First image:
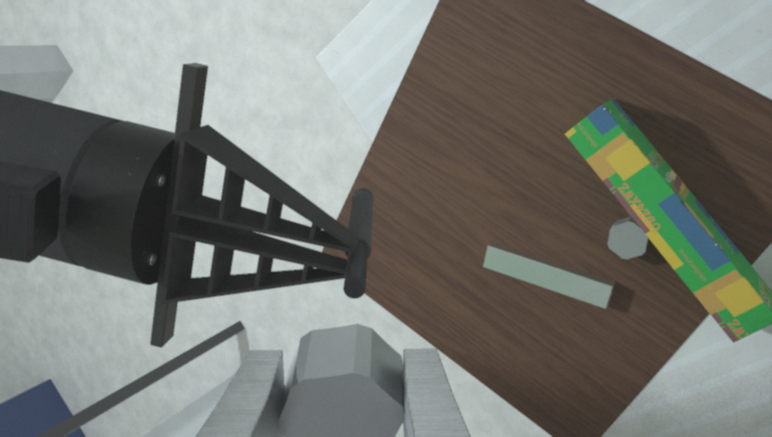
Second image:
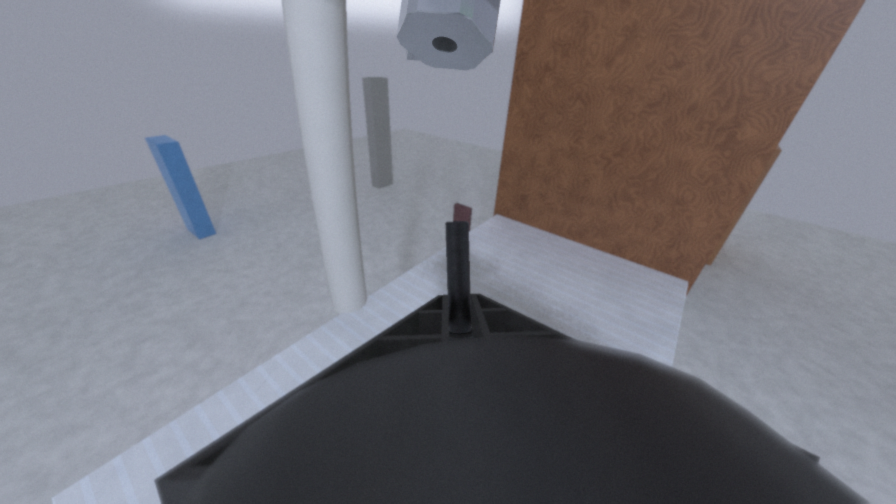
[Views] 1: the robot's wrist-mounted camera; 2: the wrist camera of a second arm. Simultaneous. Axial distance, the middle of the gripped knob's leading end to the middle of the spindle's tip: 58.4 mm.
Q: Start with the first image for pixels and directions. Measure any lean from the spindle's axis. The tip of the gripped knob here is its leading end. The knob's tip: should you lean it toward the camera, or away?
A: away

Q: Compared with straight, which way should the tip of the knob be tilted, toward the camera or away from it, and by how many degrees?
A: Away from the camera, 10°

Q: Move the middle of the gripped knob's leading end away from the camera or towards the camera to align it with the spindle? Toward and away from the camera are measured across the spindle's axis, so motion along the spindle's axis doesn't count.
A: Away
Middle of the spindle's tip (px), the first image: (354, 289)
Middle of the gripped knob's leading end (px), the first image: (345, 368)
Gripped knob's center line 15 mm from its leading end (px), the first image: (342, 408)
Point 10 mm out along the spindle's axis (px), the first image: (353, 301)
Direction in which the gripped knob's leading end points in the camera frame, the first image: [0.00, -0.48, 0.88]
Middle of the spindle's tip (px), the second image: (456, 221)
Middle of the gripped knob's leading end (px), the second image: (444, 45)
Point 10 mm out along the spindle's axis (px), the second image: (456, 192)
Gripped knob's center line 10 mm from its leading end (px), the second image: (449, 14)
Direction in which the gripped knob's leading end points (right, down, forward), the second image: [-0.15, 0.99, 0.05]
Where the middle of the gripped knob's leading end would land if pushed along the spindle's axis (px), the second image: (450, 221)
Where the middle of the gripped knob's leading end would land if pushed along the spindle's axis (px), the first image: (354, 282)
